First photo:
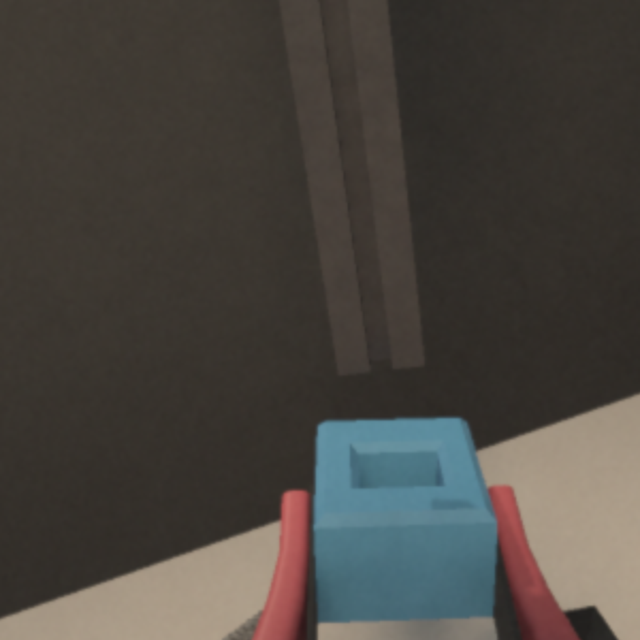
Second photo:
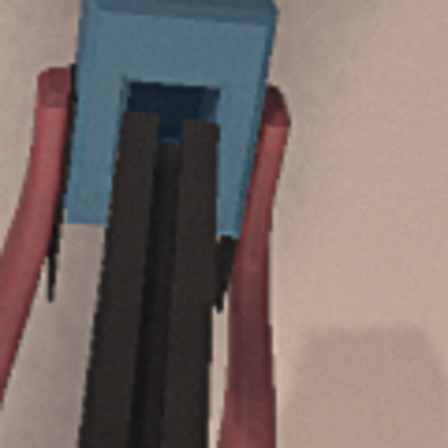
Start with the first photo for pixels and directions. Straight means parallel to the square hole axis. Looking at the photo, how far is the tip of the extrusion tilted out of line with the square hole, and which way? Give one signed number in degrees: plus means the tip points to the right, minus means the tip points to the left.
6.1°
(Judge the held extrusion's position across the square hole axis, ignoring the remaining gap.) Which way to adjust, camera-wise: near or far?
Near.
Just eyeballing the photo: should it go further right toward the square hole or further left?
It should go further right.
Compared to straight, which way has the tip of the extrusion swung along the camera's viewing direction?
Away from the camera
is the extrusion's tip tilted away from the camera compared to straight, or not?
yes
